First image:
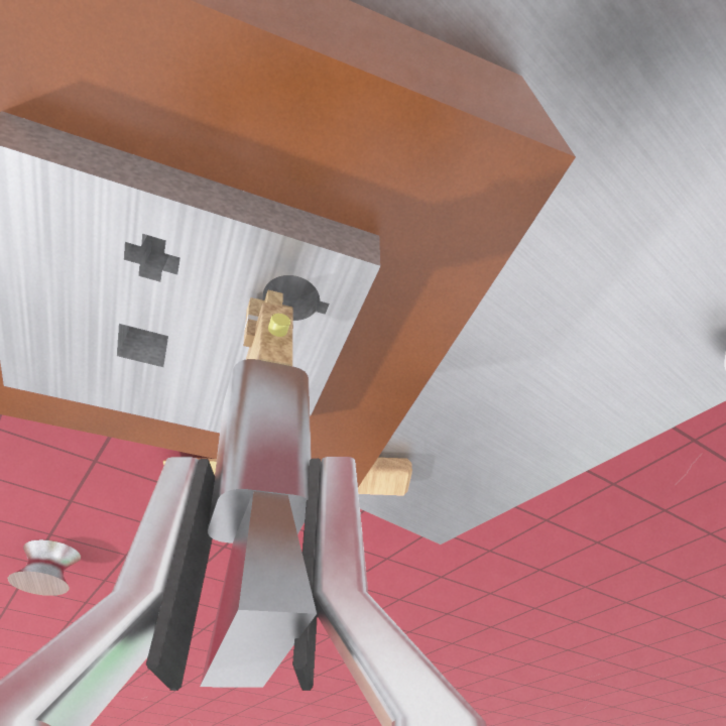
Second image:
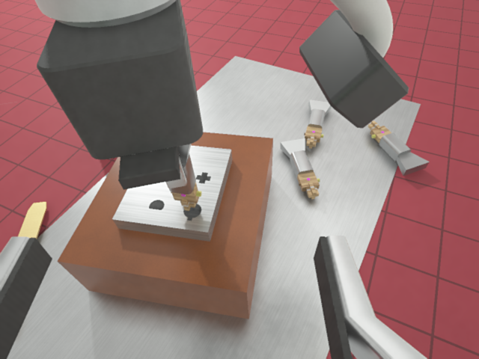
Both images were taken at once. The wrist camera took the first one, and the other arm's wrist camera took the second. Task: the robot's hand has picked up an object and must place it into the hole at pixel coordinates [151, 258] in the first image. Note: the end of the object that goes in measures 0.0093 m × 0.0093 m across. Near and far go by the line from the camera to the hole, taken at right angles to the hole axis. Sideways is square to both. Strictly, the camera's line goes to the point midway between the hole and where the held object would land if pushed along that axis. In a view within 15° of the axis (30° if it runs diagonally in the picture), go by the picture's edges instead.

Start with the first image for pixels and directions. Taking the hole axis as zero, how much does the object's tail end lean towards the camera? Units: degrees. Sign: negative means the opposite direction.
2.6
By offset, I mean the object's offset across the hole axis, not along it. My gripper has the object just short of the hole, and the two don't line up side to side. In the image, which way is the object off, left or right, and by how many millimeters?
Right, 25 mm
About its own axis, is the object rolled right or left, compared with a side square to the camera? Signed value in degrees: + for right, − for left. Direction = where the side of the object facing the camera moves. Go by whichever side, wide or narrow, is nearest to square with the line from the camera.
11.4
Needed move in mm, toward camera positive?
1 mm
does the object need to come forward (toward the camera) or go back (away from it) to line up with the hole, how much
forward, 1 mm
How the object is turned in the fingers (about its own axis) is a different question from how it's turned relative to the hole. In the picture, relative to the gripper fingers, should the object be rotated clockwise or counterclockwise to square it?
It should be rotated counterclockwise.
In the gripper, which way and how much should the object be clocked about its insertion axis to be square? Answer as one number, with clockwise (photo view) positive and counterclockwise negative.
-21.1°
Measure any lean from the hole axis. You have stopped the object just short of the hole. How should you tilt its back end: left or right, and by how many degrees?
Left, 4.8°
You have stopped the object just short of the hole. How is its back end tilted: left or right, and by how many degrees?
Right, 4.8°
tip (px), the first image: (270, 307)
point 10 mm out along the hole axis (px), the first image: (136, 288)
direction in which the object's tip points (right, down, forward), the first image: [-0.09, -0.69, 0.72]
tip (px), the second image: (188, 204)
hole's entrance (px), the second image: (203, 177)
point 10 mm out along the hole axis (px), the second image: (201, 168)
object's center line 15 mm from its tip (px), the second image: (185, 192)
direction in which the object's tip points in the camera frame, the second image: [0.03, 0.57, 0.82]
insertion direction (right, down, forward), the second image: [0.05, 0.64, 0.76]
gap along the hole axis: 1 mm
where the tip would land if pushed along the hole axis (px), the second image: (189, 205)
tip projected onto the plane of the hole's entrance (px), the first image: (270, 306)
